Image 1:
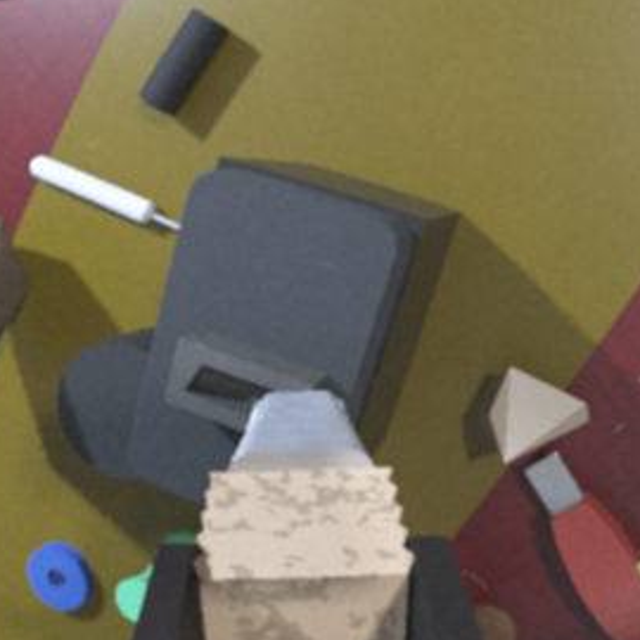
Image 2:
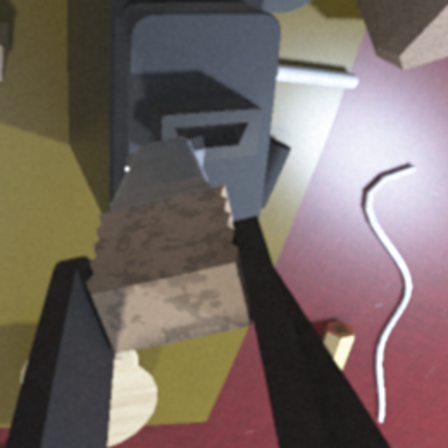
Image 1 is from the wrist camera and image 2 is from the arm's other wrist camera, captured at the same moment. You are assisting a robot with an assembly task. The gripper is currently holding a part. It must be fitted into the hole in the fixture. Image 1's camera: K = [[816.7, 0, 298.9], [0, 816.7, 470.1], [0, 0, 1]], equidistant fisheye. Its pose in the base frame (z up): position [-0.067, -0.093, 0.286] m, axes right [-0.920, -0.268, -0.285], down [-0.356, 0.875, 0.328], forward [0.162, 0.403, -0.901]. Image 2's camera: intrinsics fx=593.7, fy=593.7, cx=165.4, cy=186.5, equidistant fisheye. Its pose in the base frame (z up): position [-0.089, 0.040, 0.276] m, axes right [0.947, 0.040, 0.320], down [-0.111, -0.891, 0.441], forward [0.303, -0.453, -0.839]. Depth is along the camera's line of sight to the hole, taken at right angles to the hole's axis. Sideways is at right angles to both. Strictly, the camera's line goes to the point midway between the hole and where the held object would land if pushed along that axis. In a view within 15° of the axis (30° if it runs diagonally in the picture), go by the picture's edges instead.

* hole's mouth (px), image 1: (236, 393)
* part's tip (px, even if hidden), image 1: (299, 413)
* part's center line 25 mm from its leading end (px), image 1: (300, 462)
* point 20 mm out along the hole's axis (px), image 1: (201, 417)
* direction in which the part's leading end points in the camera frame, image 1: [-0.01, -0.44, 0.90]
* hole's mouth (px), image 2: (212, 136)
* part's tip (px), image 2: (167, 154)
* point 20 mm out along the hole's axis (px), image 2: (238, 162)
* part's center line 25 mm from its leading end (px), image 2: (168, 191)
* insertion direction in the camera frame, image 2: [-0.32, -0.44, 0.84]
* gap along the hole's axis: 4 mm
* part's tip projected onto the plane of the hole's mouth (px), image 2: (162, 148)
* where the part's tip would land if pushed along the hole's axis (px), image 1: (305, 407)
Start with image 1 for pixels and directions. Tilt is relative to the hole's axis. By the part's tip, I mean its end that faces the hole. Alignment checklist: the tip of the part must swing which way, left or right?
right
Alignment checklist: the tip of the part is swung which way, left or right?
left
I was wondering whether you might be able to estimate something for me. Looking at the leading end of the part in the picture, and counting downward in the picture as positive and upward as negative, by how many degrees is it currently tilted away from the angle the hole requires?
-6°
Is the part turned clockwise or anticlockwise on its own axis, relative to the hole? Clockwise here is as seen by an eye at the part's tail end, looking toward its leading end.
anticlockwise
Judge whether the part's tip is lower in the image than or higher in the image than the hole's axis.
lower
